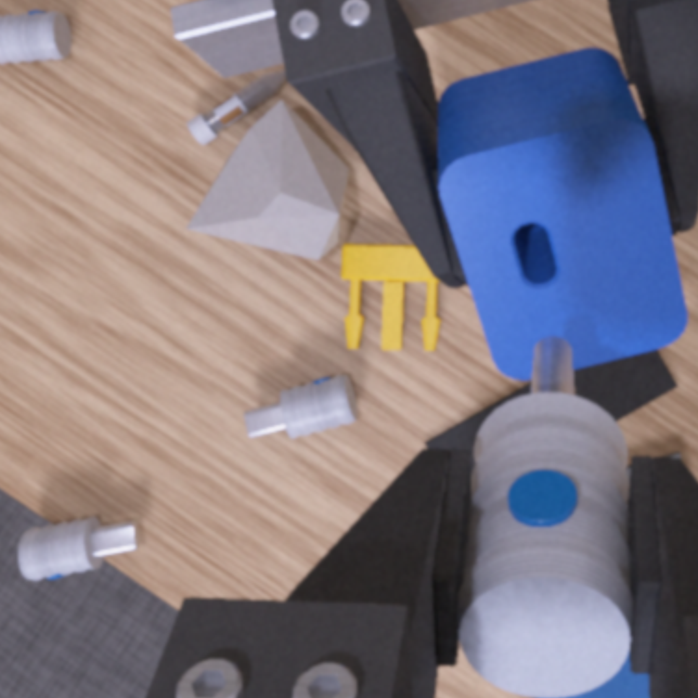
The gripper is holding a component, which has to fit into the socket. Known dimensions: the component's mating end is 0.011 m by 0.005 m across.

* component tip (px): x=554, y=367
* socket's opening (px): x=535, y=255
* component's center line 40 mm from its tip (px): x=544, y=630
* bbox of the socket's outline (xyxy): [514, 224, 556, 285]
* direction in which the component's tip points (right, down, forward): [0.02, -0.49, 0.87]
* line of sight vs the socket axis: 33 deg
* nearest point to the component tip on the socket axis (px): x=554, y=367
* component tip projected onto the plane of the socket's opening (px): x=535, y=256
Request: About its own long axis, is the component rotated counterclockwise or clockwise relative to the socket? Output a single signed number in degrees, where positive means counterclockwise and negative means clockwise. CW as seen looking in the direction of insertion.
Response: -10
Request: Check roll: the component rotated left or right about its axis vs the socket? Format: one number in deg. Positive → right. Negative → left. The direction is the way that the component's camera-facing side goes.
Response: 10
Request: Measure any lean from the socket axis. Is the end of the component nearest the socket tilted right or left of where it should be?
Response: right
